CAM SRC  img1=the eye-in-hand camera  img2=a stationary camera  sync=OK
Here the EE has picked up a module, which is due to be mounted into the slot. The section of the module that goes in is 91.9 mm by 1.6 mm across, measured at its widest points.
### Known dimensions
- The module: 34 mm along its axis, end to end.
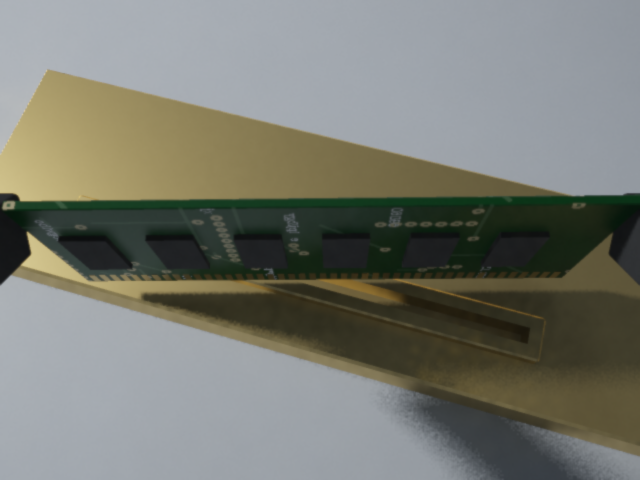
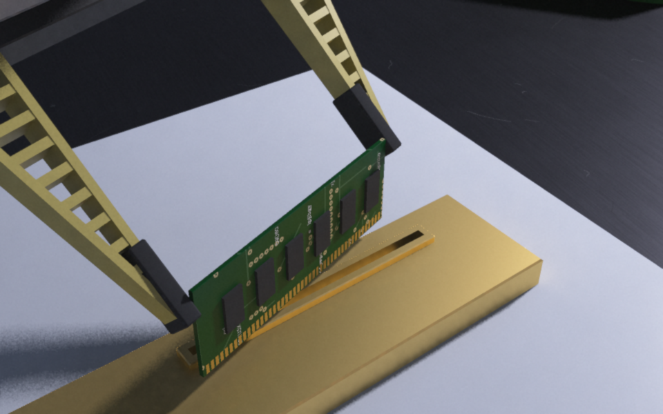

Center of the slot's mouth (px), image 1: (295, 272)
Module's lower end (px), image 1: (323, 276)
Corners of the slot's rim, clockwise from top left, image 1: (89, 209), (526, 326), (523, 343), (82, 222)
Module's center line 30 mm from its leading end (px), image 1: (319, 212)
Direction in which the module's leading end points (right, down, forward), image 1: [0.02, 0.37, 0.93]
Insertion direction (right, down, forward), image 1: [0.02, 0.37, 0.93]
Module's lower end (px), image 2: (300, 288)
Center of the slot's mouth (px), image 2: (315, 287)
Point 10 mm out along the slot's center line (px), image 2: (315, 264)
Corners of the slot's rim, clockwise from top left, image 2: (189, 347), (416, 230), (422, 235), (195, 354)
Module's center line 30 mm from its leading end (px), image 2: (298, 215)
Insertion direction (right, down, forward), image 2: [0.00, 0.79, 0.61]
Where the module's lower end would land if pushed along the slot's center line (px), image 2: (300, 294)
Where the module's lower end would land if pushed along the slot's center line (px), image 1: (323, 280)

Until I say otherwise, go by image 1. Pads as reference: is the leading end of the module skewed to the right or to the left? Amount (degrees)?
Right, 1 deg

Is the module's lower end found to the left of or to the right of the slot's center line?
Right

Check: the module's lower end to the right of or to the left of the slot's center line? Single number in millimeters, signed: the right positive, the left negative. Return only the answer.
5

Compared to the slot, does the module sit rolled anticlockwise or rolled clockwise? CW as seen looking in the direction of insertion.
Anticlockwise

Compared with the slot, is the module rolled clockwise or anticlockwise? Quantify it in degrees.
Anticlockwise, 16 deg

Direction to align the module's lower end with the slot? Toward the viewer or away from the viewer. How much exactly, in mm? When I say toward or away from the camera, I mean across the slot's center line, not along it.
Away, 2 mm
